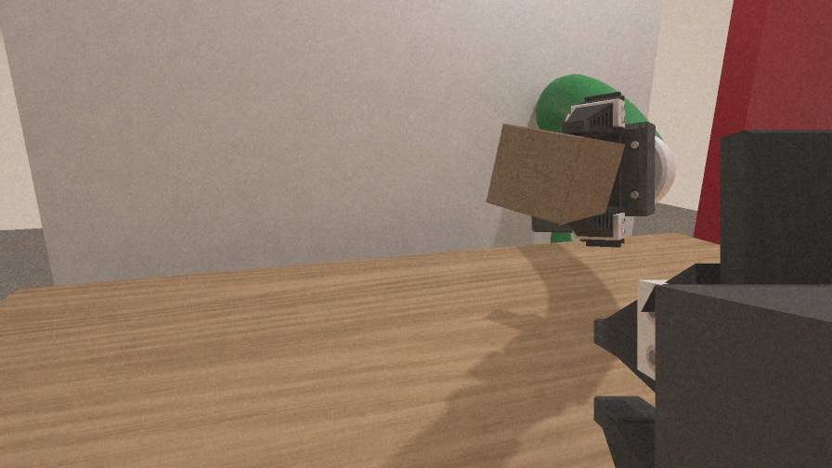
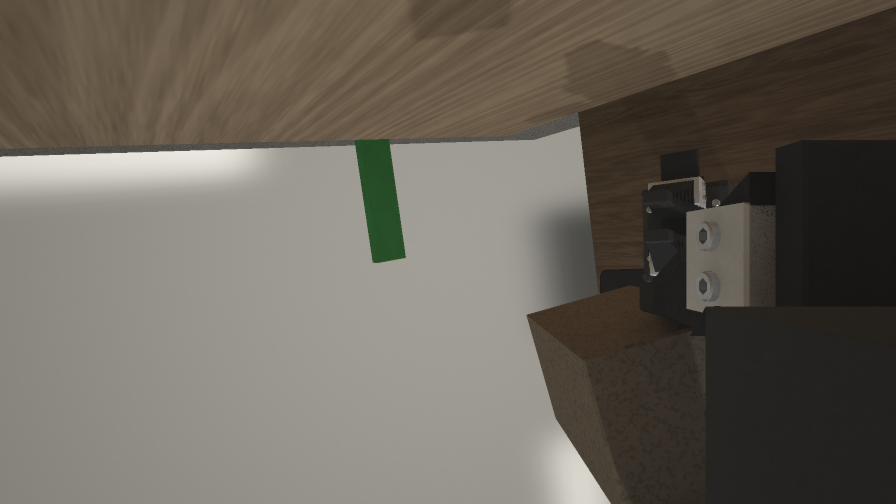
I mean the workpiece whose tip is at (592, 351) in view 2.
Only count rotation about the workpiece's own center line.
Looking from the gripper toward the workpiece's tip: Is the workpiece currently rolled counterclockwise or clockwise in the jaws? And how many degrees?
Counterclockwise, 16°
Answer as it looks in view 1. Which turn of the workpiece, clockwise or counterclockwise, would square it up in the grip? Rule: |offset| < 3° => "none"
Counterclockwise
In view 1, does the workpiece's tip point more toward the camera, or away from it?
Toward
